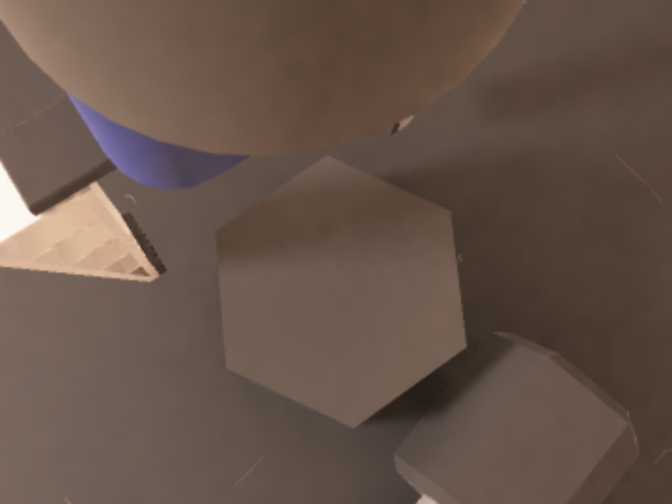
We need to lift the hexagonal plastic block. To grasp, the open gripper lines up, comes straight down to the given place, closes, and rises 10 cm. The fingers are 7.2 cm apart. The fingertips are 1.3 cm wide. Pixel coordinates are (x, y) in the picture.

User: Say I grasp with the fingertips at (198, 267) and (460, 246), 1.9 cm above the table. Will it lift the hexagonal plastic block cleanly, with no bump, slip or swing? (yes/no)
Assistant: yes
